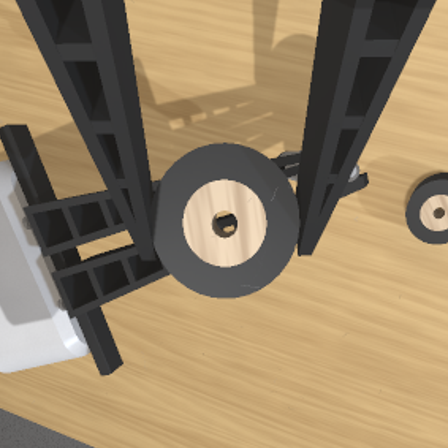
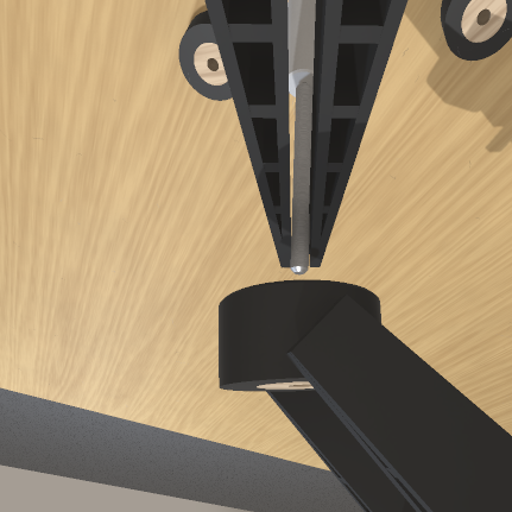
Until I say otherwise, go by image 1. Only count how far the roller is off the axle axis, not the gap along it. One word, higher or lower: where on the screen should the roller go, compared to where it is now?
higher
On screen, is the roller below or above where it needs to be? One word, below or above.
below
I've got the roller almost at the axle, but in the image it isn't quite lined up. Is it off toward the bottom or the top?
bottom
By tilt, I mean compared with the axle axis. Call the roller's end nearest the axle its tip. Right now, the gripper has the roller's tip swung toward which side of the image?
Right
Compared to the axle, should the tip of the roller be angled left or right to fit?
Left.
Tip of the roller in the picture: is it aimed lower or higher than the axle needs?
lower
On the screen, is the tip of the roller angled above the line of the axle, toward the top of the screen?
No
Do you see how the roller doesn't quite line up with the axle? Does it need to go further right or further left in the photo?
It needs to go further right.
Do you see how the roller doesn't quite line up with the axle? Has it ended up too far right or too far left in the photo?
It's ended up too far left.
